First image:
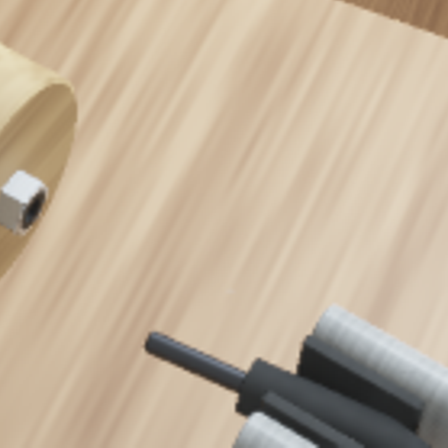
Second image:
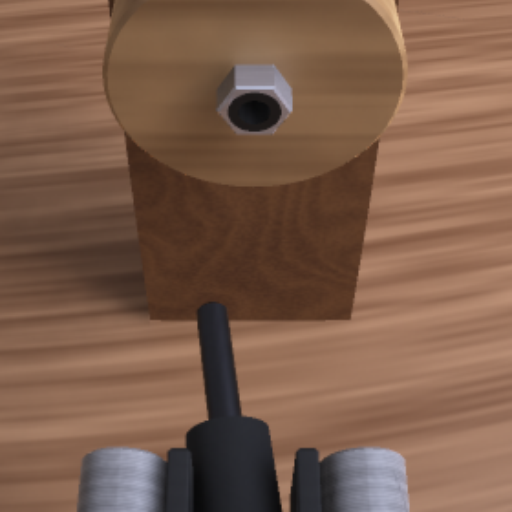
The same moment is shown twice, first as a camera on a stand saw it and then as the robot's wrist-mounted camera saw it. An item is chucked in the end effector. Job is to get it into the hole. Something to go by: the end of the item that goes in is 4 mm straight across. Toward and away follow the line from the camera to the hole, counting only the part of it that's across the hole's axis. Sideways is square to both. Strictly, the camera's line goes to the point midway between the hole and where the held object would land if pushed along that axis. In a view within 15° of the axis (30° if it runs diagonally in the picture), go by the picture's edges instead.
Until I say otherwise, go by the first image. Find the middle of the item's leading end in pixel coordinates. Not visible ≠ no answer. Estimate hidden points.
[147, 340]

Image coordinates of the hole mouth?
[32, 210]

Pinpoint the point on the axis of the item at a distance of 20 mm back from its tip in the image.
[257, 390]

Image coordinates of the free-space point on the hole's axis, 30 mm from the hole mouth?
[183, 294]

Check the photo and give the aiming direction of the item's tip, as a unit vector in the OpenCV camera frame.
[-0.87, -0.32, 0.37]

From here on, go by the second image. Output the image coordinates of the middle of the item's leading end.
[211, 307]

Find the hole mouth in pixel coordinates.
[254, 112]

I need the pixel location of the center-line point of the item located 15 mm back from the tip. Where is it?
[224, 411]

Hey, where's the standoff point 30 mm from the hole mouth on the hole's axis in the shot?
[256, 287]

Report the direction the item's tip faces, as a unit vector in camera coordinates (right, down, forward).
[-0.12, -0.64, 0.76]

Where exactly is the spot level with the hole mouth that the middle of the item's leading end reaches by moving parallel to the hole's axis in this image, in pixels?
[215, 154]

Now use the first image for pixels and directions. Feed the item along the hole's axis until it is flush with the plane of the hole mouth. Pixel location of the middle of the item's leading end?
[13, 263]

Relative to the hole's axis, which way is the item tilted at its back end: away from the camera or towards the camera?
Away

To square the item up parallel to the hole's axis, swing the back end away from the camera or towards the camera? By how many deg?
4.5° towards

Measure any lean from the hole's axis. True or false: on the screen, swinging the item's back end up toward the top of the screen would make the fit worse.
True

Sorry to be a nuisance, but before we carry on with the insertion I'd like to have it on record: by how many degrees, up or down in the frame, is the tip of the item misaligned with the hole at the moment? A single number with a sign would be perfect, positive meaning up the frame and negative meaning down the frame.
-5.5°

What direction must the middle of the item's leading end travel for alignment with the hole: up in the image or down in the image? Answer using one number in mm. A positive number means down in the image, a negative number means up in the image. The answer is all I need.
-9.5

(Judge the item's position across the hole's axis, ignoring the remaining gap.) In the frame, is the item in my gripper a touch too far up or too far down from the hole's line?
down

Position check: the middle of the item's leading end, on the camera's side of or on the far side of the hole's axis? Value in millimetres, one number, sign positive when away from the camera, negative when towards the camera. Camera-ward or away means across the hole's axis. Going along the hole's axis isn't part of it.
4.2

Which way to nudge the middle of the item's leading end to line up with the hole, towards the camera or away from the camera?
Towards
